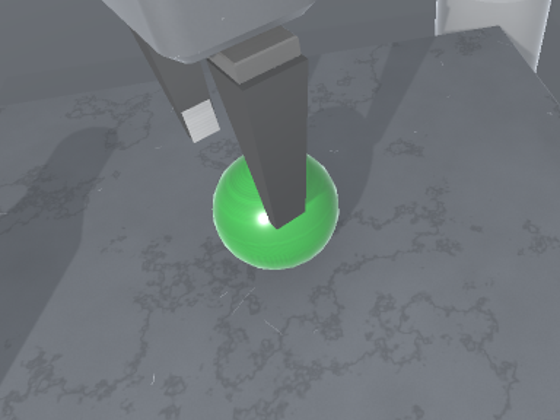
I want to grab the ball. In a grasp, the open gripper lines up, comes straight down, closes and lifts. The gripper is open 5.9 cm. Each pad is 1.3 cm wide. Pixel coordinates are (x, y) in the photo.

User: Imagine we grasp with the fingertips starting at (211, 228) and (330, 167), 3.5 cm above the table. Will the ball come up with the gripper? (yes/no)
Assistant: yes
